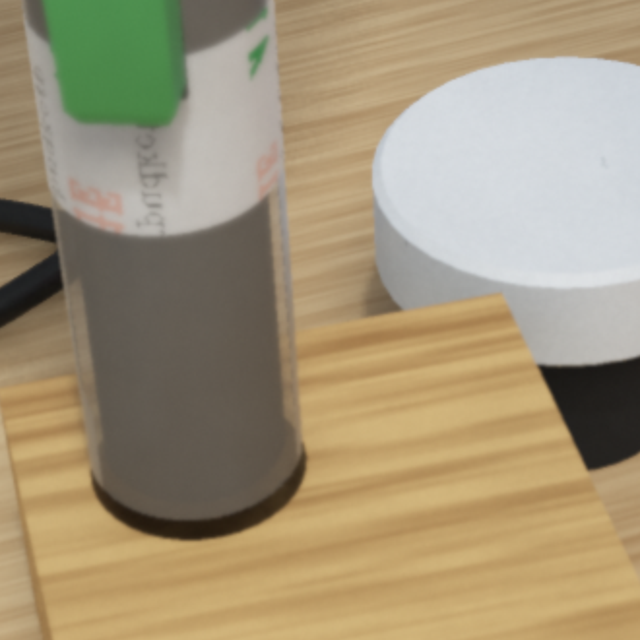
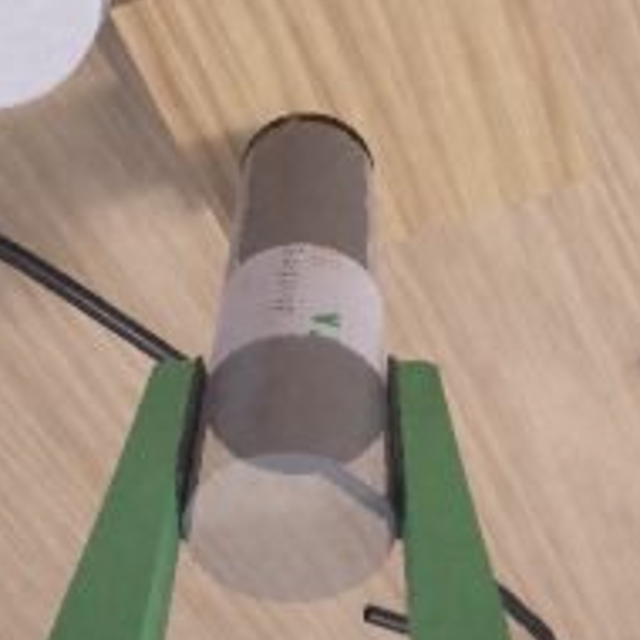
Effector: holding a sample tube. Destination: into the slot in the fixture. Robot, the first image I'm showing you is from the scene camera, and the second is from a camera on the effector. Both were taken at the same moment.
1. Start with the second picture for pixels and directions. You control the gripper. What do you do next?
It's lined up and straight, so guide it straight in.
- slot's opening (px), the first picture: (198, 464)
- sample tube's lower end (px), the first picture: (196, 453)
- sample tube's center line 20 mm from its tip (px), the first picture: (178, 287)
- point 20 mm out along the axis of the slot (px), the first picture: (180, 300)
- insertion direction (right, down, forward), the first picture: [0.08, 0.72, 0.69]
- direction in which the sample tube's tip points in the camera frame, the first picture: [0.08, 0.72, 0.69]
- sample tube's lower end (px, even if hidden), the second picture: (308, 177)
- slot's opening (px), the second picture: (307, 172)
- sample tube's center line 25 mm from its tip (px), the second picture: (303, 272)
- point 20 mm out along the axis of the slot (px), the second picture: (303, 244)
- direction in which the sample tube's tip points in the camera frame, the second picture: [0.00, -0.46, 0.89]
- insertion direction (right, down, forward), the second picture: [0.00, -0.46, 0.89]
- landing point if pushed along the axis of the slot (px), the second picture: (308, 172)
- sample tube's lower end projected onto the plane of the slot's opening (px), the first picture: (197, 465)
